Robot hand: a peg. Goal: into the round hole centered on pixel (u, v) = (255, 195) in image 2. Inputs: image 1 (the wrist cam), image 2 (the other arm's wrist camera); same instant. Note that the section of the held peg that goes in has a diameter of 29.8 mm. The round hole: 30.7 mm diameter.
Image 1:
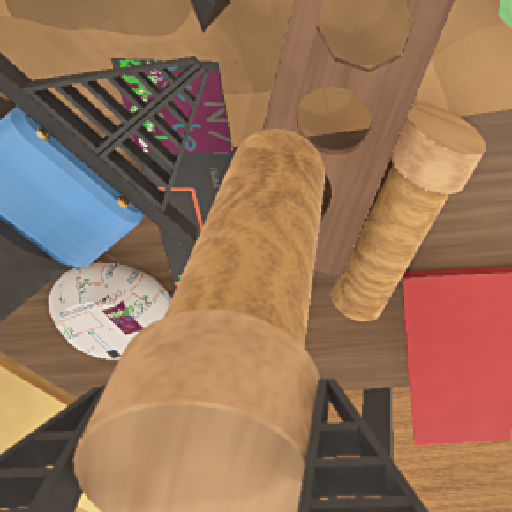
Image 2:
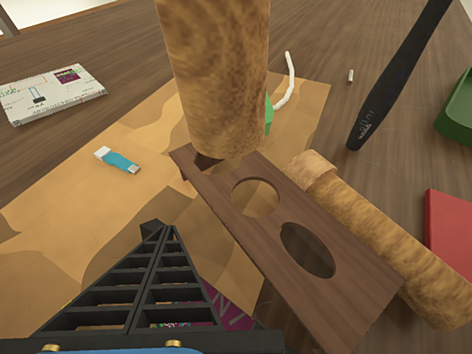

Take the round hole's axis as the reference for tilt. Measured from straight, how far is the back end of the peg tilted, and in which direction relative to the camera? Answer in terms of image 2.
4°, away from the camera
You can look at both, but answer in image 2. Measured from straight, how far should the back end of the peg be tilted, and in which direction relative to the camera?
4°, toward the camera
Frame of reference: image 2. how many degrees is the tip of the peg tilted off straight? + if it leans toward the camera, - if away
+4°
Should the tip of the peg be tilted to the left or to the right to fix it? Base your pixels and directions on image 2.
The tip should be tilted to the left.
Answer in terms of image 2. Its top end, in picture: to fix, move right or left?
right
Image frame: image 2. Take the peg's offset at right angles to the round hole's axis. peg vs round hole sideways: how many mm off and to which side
15 mm, left
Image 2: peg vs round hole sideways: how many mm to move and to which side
15 mm, right
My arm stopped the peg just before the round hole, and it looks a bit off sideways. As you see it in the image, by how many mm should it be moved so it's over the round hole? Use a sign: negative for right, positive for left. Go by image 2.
-15 mm
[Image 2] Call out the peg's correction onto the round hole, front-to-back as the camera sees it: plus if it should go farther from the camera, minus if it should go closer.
+7 mm
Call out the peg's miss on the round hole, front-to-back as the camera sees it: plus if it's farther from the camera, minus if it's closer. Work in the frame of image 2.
-7 mm
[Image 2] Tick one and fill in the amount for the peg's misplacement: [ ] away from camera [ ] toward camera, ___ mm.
Toward camera, 7 mm
